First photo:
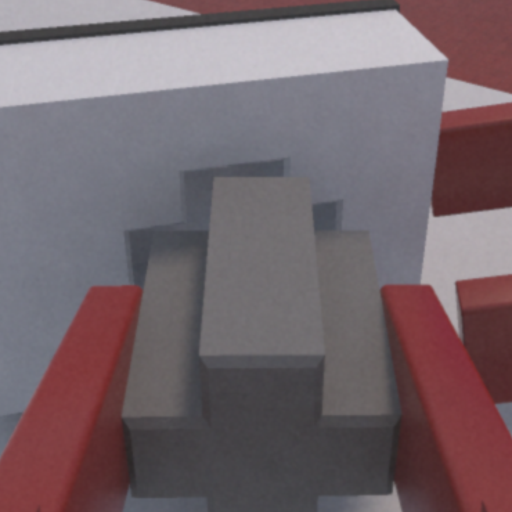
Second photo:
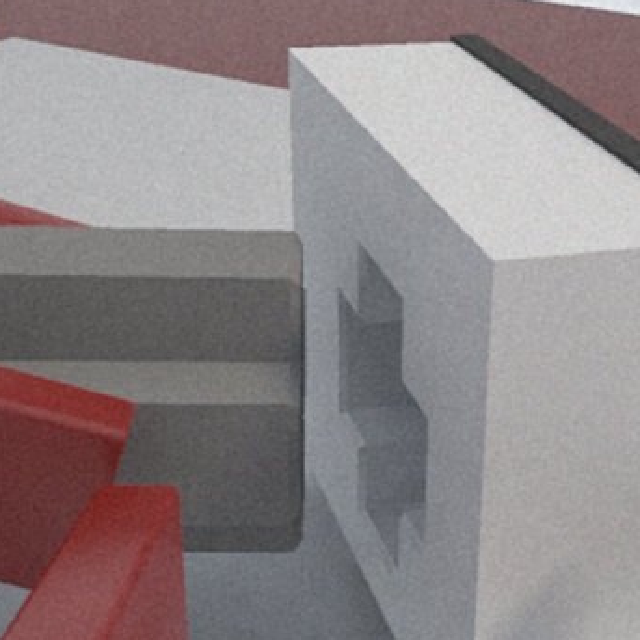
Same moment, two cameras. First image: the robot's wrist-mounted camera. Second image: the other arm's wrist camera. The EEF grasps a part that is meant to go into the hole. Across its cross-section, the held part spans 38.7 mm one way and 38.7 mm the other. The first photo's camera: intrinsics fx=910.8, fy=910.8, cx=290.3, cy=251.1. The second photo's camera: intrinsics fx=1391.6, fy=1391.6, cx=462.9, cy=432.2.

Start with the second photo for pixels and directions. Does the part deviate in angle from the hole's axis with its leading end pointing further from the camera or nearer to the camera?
nearer

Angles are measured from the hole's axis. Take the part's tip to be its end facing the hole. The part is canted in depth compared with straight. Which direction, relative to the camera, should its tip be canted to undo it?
Away from the camera

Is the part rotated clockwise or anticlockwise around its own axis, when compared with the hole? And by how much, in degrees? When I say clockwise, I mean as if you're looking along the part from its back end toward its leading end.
0°

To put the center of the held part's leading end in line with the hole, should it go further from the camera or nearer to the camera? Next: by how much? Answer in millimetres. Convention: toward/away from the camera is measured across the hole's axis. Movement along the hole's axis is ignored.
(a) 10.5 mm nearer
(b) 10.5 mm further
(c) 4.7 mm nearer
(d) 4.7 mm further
d

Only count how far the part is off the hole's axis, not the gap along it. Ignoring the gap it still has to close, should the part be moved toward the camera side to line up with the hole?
No

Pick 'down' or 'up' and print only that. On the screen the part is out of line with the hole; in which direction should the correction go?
down
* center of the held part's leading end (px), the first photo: (261, 264)
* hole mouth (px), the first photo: (237, 259)
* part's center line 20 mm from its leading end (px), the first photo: (262, 333)
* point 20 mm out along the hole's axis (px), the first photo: (263, 321)
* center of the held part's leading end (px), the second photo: (302, 393)
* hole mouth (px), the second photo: (378, 416)
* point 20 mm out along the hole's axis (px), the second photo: (232, 434)
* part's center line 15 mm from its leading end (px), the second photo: (186, 392)
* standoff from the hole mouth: 10.9 mm
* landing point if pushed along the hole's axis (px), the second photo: (382, 383)
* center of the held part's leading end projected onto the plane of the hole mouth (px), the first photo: (247, 232)

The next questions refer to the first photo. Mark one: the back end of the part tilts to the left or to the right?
left

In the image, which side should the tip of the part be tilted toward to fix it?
Left
